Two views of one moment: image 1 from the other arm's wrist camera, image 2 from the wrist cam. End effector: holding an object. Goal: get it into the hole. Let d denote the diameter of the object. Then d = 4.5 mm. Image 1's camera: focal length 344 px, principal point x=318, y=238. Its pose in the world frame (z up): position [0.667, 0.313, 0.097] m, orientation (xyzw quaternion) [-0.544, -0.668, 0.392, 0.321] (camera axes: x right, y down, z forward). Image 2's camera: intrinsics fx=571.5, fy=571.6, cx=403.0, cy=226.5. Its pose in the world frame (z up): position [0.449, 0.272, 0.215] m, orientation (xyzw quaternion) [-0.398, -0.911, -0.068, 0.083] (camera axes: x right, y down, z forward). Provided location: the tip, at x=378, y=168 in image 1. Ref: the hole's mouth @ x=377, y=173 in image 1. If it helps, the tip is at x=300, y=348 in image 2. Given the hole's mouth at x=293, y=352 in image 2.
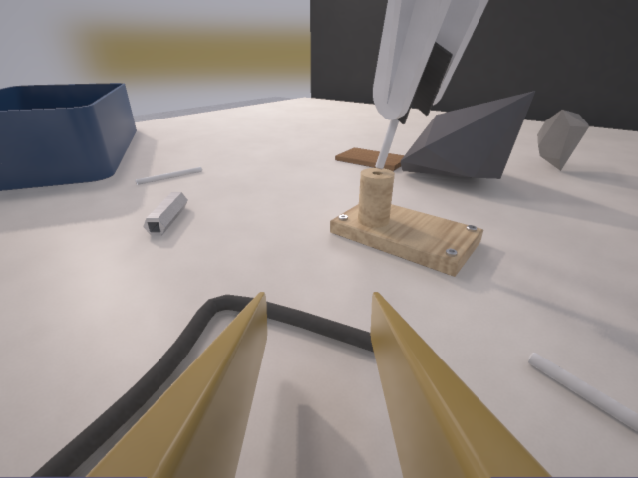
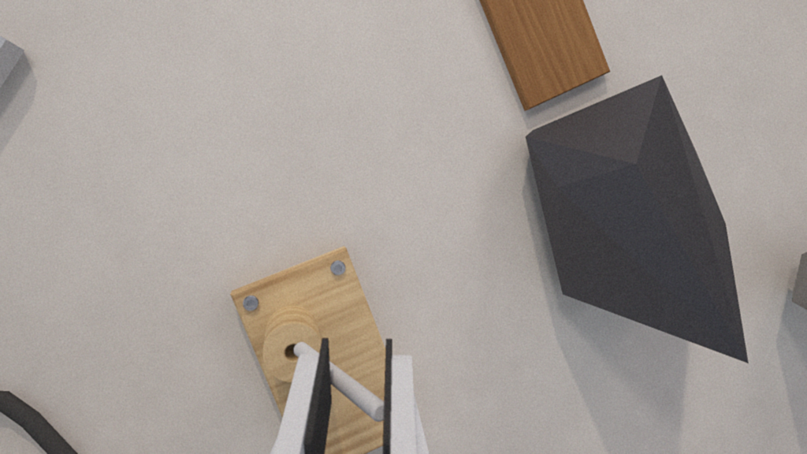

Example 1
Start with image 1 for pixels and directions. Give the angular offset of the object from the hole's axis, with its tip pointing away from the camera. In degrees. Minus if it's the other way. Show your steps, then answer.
If it were straight, the object would be seen about 73° from end-on
It's seen about 84° from end-on
Its back end leans 84 - 73 = 11° away from the camera, so its tip points towards the camera
Answer: -11

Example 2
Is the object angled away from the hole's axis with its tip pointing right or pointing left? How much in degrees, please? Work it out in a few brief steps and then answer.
Tip at x=378, y=168
20 mm back along its center line: x=391, y=132
If it were straight, that would be at x=382, y=131
The difference has a component of 9.0 px right
At about 1.94 px/mm, that's 9.0 / 1.94 = 4.6 mm
Its back end leans asin(4.6 / 20) = 13° that way, so its tip points left
Answer: 13° left

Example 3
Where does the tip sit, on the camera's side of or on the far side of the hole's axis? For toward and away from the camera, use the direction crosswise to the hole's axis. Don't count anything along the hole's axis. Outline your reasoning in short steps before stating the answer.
Image 1: tip at x=378, y=168, hole at x=377, y=173
Image 2: tip at x=300, y=348, hole at x=293, y=352
Let g be the gap along the axis, d the offset away from image 1's camera, and s the offset to the right in image 1
s ≈ 0.5 mm
In image 1 it looks 2.5 mm out along the axis: 0.95 g + 0.31 d = 2.5
In image 2 it looks -1.0 mm out along the axis: 0.27 g - 0.69 d + 0.68 s = -1.0
Solving: g = 1.8 mm, d = 2.6 mm
Answer: far side
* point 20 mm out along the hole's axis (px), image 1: x=380, y=135
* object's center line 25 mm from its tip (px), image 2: x=330, y=372
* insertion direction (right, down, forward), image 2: [-0.21, -0.06, 0.98]
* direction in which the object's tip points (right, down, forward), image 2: [-0.48, -0.07, 0.87]
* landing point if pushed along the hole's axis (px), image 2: x=300, y=347
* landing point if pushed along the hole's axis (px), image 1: x=378, y=171

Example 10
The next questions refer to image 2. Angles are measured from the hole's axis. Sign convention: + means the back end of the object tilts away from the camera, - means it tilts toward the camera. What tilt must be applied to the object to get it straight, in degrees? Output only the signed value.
-3

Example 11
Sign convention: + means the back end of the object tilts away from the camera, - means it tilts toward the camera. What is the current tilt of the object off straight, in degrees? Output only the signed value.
+3
